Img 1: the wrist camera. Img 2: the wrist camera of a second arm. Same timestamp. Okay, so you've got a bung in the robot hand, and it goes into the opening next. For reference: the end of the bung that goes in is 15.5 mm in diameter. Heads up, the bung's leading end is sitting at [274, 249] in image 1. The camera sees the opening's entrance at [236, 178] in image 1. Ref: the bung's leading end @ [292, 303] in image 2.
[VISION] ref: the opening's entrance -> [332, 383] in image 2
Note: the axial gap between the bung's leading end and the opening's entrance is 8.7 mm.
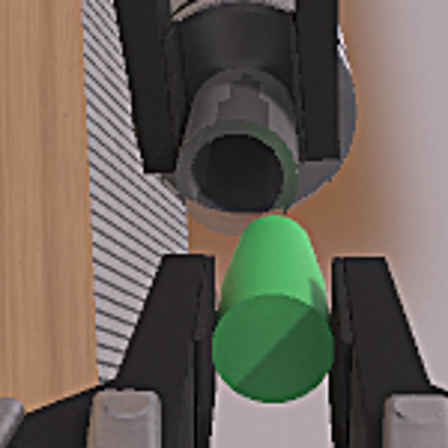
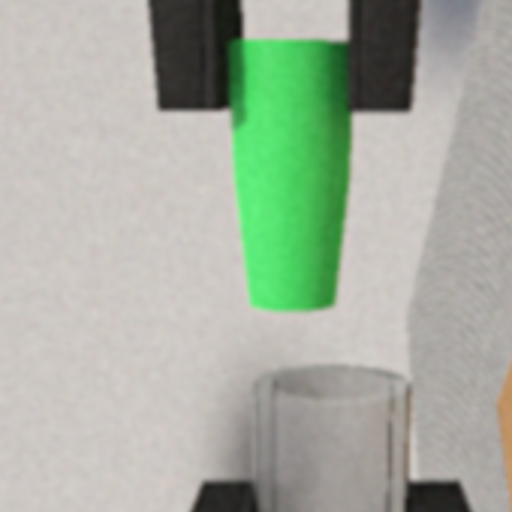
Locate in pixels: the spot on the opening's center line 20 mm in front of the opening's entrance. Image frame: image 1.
[231, 223]

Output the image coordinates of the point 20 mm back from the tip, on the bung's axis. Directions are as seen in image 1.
[273, 303]

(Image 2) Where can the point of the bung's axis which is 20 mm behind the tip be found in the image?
[292, 152]

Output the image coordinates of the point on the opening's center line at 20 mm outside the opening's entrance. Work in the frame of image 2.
[333, 228]

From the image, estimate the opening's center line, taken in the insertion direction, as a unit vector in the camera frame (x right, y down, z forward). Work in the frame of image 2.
[-0.01, 0.96, 0.29]

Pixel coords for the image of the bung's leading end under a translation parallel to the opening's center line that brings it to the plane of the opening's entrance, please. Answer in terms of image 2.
[292, 365]

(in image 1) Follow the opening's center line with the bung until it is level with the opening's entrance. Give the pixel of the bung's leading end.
[274, 228]

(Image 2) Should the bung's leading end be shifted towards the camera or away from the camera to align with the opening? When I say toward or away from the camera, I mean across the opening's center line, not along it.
towards

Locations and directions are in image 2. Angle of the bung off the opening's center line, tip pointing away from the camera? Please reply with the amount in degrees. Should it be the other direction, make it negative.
0
